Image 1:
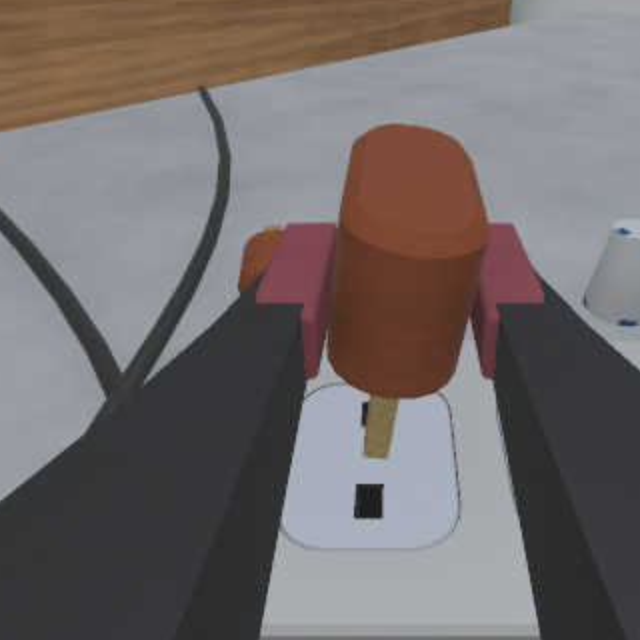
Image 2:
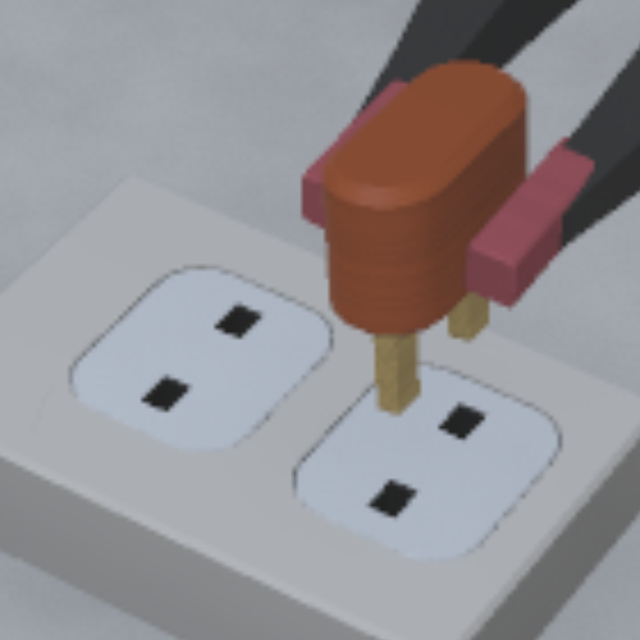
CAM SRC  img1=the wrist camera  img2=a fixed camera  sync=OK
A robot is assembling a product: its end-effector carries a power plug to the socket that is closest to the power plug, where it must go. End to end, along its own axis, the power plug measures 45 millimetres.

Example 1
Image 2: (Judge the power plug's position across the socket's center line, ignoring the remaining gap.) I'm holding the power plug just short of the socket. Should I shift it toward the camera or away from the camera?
I should shift it toward the camera.
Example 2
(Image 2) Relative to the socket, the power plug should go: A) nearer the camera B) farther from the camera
A
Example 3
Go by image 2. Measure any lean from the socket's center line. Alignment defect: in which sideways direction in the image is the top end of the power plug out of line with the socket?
Left
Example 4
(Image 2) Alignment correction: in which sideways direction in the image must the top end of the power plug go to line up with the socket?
Right
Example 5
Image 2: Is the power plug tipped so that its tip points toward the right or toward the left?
Its tip points toward the right.
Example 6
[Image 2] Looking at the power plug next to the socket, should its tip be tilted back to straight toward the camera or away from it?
Its tip should be tilted back away from the camera.
